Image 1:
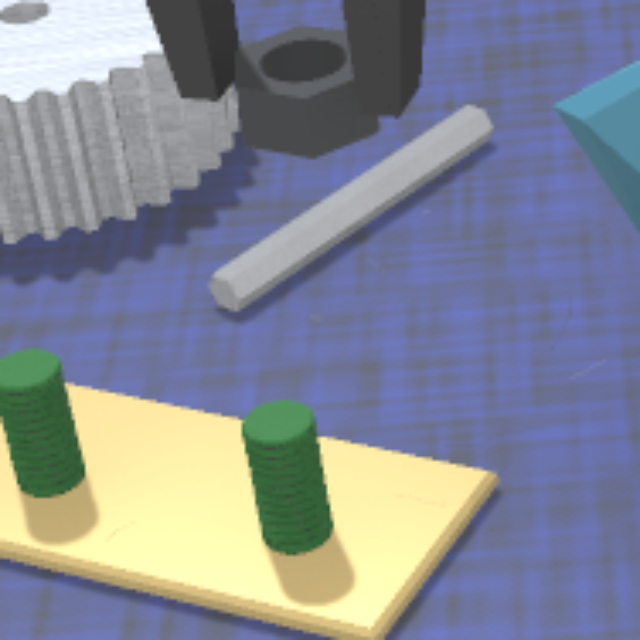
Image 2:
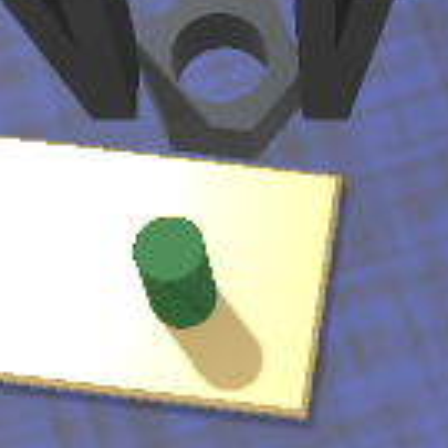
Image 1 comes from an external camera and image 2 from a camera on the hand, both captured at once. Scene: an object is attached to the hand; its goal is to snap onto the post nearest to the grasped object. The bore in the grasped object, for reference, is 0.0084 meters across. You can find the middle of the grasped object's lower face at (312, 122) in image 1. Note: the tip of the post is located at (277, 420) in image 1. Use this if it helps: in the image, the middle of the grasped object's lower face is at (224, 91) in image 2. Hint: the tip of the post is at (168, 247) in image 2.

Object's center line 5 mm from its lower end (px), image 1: (305, 77)
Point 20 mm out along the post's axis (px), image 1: (248, 260)
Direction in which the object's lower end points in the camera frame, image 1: [0.06, 0.81, 0.58]
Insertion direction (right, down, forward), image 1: [0.07, 0.82, 0.56]
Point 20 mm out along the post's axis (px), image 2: (145, 172)
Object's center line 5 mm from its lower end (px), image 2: (220, 66)
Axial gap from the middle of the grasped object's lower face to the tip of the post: 36.3 mm
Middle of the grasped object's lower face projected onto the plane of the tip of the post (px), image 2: (253, 241)
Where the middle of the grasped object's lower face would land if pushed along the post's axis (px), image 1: (359, 425)
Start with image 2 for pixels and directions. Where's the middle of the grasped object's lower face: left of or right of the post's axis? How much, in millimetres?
Right, 8.9 mm
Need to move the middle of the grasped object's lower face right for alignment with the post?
No
